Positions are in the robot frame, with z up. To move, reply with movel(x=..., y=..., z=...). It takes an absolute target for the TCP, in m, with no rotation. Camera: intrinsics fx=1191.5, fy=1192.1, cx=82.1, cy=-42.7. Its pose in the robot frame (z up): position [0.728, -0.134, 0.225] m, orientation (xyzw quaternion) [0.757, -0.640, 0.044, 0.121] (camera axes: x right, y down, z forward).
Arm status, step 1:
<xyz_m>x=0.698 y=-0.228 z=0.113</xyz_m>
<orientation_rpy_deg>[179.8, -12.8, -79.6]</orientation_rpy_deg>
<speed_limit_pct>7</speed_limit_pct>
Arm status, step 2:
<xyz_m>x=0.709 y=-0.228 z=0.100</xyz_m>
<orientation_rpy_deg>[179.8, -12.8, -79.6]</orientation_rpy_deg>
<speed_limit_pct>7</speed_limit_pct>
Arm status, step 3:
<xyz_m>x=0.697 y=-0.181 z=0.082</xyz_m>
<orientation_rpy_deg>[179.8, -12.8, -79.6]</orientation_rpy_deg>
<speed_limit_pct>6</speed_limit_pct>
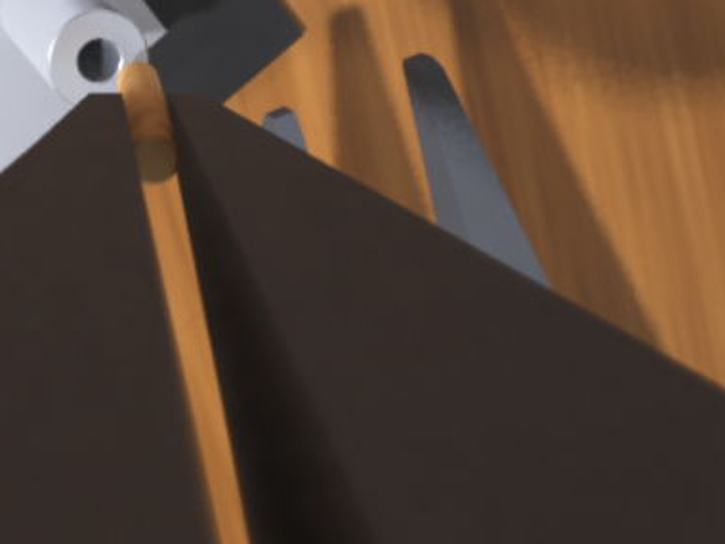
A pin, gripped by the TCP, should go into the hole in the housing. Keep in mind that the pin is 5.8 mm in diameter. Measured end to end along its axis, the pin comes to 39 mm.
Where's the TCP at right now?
x=0.697 y=-0.181 z=0.082
